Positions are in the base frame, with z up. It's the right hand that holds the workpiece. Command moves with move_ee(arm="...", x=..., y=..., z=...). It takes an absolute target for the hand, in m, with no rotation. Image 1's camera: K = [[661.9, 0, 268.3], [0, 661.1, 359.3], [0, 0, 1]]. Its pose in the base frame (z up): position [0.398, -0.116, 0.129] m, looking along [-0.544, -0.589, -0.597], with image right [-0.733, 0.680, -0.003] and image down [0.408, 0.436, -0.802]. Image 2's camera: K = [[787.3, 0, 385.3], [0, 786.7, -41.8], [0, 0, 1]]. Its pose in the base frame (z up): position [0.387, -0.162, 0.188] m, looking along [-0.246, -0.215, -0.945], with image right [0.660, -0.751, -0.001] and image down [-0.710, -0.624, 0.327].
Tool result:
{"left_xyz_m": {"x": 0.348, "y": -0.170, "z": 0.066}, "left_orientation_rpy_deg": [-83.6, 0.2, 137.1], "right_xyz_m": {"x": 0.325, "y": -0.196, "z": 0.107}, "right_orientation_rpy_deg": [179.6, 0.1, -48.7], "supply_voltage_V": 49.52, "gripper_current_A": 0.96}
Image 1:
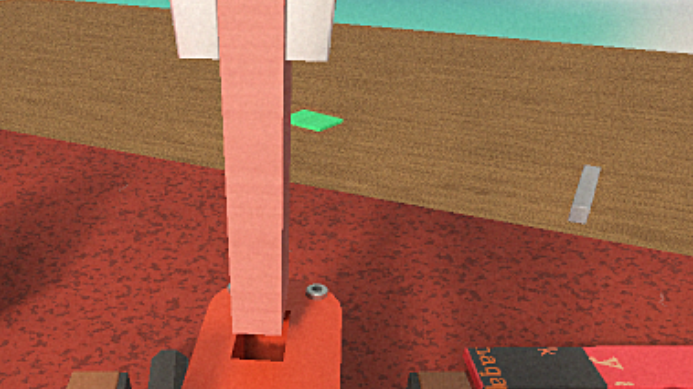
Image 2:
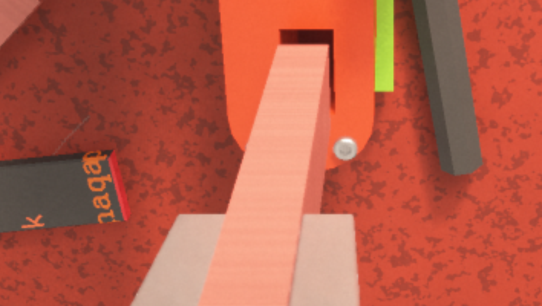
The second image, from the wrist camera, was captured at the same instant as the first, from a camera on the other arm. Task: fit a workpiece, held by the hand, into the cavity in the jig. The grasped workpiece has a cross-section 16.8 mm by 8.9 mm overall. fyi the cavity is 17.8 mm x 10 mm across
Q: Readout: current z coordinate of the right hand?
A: 0.107
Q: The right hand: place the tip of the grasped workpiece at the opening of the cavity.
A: move_ee(arm="right", x=0.325, y=-0.196, z=0.101)
